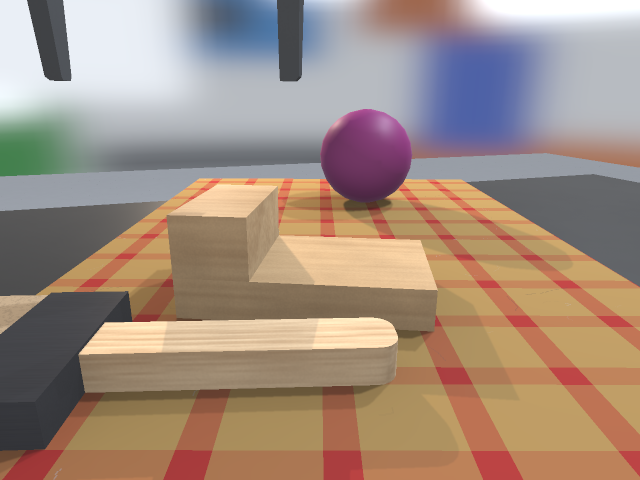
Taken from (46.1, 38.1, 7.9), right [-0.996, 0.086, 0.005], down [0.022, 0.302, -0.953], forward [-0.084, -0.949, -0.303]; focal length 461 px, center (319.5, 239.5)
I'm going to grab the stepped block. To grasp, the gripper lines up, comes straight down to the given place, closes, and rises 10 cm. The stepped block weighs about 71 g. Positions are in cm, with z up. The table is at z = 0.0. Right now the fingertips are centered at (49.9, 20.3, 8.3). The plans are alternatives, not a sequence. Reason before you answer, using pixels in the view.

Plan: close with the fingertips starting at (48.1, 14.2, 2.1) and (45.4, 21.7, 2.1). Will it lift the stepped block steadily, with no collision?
Open fingertips: (242, 208) and (300, 255)
Their height above the table: 2.1 cm
Way in: clear.
The fingers overlap it by 1.8 cm from their tips.
They meet a corner or a slope.
That's too steep for friction to hold.
Answer: No

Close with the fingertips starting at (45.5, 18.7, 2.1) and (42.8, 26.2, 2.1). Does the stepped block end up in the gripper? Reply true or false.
Open fingertips: (296, 231) and (400, 304)
Their height above the table: 2.1 cm
Way in: clear.
Between the pads: nothing. They close 0.5 cm short of it.
Answer: false
